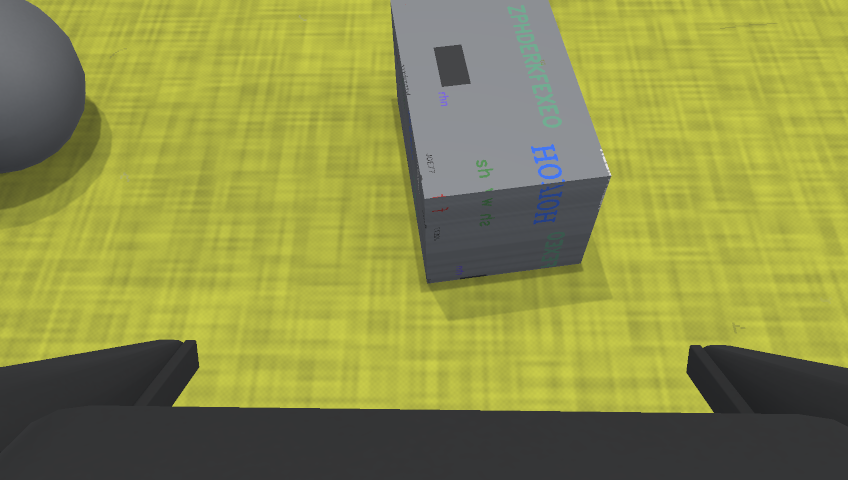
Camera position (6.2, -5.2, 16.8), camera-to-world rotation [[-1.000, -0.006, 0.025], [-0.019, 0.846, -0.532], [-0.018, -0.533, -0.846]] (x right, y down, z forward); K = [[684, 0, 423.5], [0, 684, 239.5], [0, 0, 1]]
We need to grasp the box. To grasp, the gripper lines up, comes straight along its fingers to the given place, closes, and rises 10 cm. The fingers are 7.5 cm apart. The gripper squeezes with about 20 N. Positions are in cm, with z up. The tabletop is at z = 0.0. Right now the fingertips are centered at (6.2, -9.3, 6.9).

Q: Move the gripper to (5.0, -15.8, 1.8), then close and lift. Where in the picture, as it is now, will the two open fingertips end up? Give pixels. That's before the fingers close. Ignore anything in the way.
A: (344, 203) and (625, 204)

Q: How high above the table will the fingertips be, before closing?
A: 1.8 cm

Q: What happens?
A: It's held firmly, and lifts cleanly.
